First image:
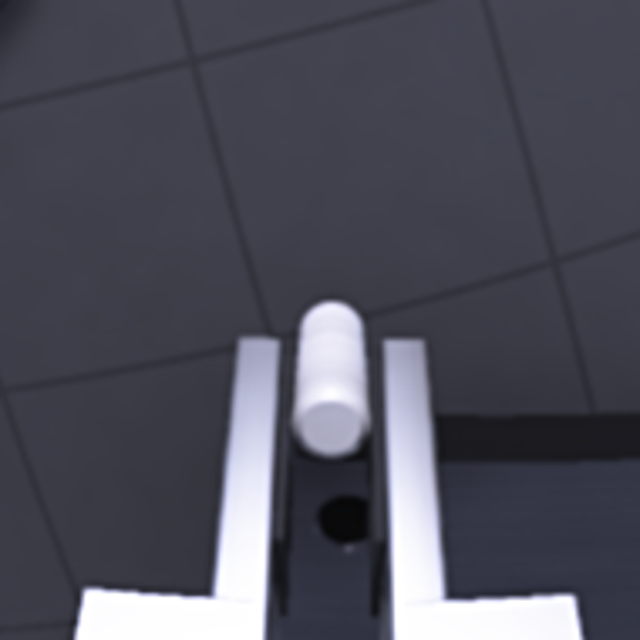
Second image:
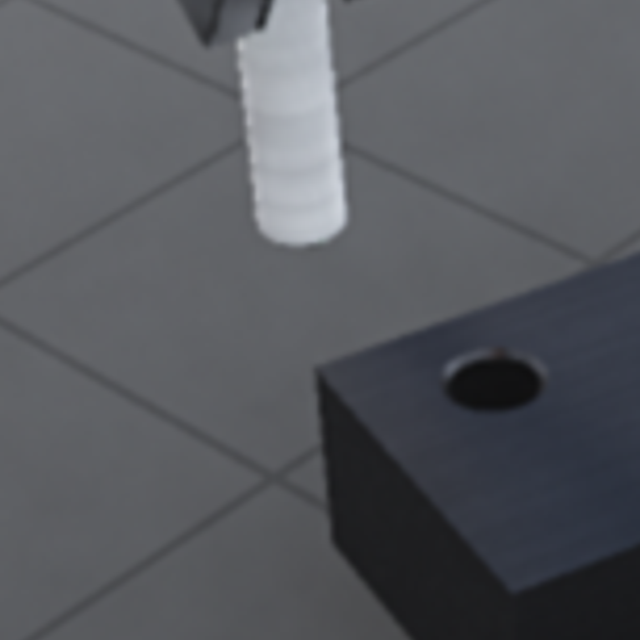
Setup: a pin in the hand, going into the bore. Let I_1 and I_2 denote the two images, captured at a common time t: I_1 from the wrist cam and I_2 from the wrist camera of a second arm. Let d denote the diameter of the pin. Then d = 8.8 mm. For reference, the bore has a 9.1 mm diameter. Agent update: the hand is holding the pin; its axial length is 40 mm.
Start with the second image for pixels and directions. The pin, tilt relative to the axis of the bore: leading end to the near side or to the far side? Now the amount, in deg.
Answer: 0 degrees

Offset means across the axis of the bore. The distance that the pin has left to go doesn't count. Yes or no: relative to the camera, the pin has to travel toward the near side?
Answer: Yes

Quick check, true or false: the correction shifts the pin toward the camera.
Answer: True

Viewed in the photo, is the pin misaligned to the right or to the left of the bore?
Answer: Left

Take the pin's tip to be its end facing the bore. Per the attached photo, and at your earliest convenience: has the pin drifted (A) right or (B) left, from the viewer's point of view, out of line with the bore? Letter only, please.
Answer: B
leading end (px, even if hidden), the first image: x=331, y=329
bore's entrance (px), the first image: x=347, y=522
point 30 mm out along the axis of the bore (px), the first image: x=350, y=622
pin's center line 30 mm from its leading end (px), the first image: x=331, y=397
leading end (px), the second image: x=302, y=229
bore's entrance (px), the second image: x=494, y=379
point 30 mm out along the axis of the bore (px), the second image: x=477, y=108
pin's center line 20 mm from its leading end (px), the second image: x=285, y=58
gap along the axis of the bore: 0.02 cm
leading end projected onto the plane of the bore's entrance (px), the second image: x=303, y=230
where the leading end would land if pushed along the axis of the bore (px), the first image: x=331, y=328

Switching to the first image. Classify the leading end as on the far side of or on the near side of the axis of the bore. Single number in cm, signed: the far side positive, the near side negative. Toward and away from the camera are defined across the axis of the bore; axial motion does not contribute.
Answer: -3.29

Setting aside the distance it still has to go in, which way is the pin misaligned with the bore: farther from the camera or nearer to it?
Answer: Nearer
